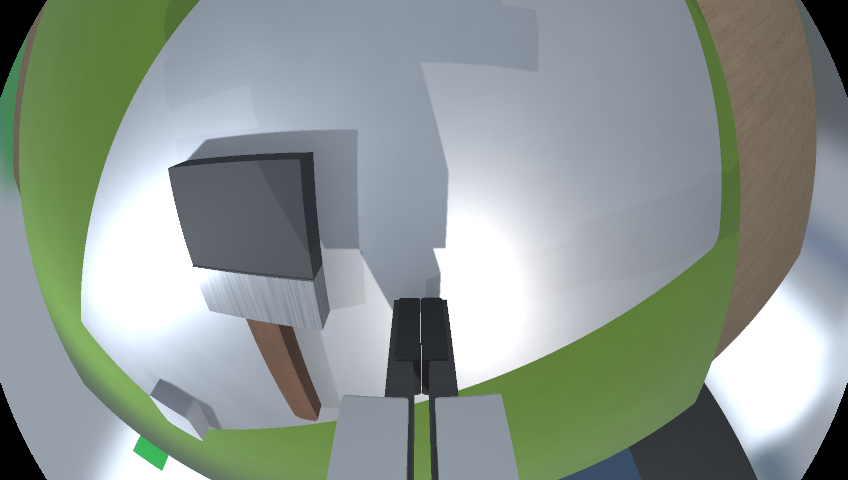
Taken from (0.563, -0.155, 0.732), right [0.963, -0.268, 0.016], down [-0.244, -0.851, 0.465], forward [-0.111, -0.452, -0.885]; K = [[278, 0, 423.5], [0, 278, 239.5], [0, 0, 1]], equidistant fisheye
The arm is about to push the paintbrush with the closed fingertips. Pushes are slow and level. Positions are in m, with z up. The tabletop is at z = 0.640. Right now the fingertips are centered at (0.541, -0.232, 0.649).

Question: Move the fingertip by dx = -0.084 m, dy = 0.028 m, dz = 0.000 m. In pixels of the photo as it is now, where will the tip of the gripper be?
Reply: (233, 301)

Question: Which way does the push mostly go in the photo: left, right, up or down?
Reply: left

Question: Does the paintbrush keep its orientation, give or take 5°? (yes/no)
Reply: yes
